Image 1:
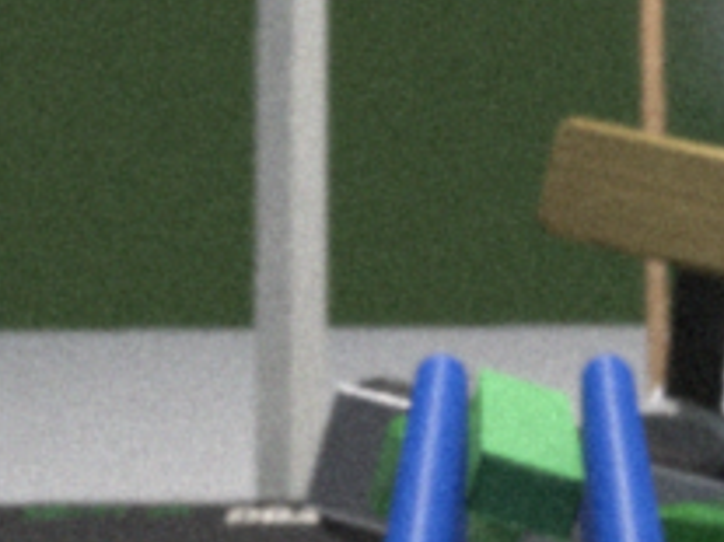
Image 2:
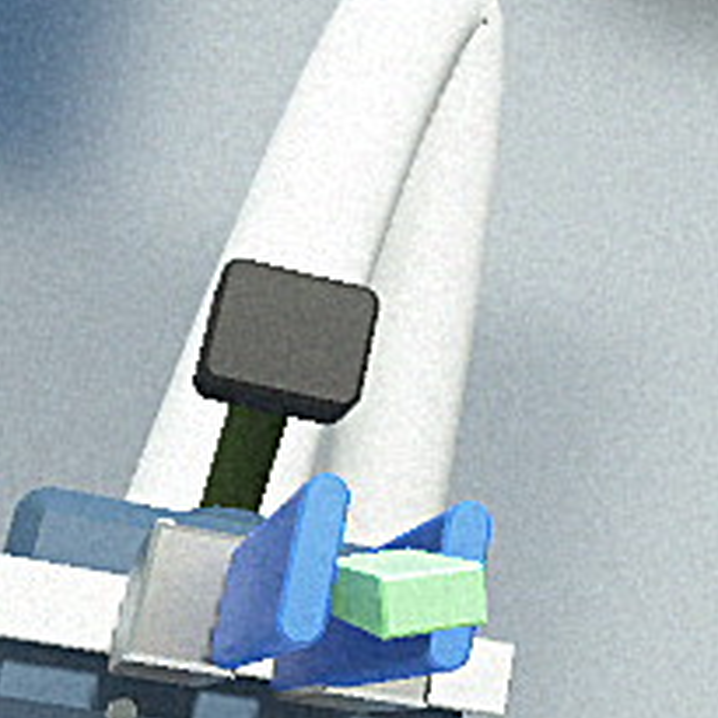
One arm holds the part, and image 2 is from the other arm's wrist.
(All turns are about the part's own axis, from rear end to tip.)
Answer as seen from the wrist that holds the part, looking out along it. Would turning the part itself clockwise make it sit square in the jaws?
No
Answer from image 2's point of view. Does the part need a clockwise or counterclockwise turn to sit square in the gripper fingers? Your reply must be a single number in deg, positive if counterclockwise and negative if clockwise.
-17
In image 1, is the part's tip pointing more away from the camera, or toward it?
Away
